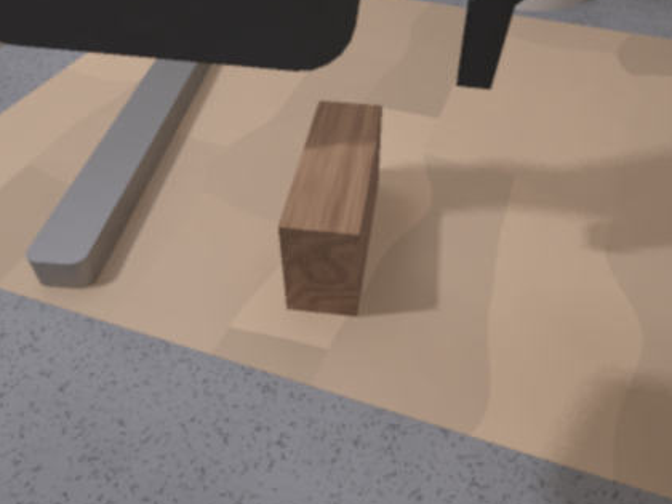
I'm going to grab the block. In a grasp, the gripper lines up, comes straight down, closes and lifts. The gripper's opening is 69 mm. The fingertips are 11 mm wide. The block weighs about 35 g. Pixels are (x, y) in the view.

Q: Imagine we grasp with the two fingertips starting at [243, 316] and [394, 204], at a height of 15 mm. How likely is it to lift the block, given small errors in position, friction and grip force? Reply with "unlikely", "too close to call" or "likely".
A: too close to call
